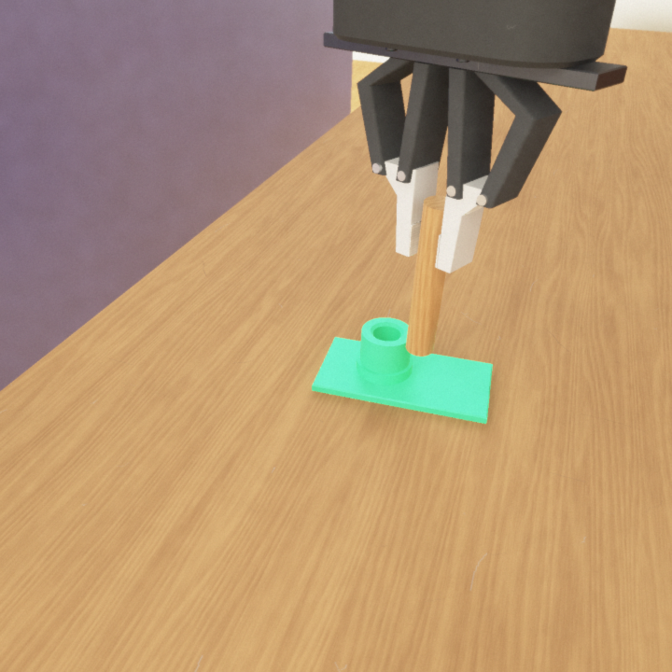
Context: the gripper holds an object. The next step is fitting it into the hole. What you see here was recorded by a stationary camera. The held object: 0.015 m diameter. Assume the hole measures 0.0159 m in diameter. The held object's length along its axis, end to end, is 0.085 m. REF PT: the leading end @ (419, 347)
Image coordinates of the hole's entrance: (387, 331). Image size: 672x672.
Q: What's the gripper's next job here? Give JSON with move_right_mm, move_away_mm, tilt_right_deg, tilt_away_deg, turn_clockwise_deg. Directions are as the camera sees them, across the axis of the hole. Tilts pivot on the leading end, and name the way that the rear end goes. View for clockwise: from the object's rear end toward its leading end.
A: {"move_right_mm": -18.6, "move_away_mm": 16.4, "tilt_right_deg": -1, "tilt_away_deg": 3, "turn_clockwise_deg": 0}
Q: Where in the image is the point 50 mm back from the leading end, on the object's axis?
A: (430, 268)
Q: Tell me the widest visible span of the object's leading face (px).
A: 28 px
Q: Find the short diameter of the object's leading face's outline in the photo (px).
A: 17 px
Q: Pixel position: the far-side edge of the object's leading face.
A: (420, 339)
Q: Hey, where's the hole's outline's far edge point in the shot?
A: (388, 323)
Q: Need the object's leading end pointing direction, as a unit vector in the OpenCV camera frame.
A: [-0.03, 0.79, 0.62]
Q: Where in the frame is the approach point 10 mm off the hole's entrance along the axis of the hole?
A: (388, 316)
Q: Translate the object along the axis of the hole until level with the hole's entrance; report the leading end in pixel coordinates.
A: (419, 351)
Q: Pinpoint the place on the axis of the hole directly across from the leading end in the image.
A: (387, 327)
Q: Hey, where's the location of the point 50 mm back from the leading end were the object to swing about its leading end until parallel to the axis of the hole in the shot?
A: (429, 264)
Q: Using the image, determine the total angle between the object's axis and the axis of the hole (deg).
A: 3.4°
